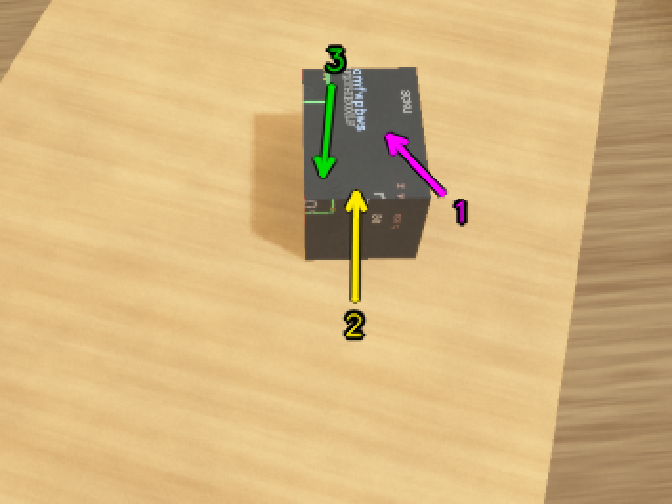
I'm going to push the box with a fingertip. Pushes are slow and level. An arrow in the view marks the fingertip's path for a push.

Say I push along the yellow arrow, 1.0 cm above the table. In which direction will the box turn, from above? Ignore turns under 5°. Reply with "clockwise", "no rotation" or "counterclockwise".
no rotation

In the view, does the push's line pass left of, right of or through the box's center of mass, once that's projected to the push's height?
Through it

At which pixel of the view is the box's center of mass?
[360, 165]

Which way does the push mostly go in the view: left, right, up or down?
up
